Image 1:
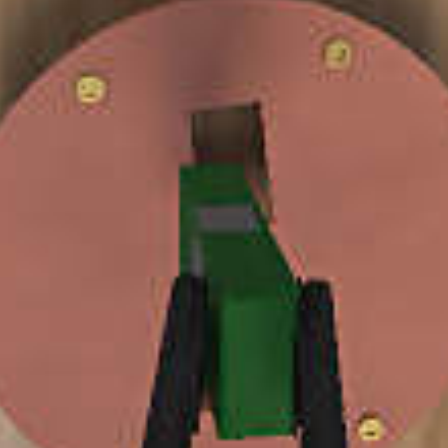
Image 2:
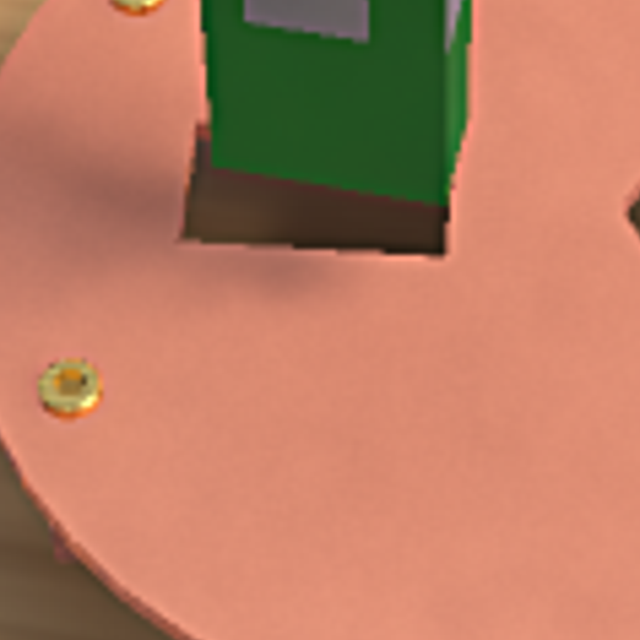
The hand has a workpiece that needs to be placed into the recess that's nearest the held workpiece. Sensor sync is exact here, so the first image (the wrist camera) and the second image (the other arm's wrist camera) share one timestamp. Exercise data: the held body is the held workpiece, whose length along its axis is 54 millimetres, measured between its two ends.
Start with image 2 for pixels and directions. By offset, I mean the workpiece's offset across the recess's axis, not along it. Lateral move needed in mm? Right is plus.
-2.3 mm
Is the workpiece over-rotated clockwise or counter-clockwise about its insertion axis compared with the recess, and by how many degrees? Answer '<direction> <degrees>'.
clockwise 8
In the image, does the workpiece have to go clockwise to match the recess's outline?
No.
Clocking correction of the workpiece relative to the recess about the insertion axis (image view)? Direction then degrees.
CCW 8 deg
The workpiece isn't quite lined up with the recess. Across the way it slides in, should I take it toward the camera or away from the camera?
away
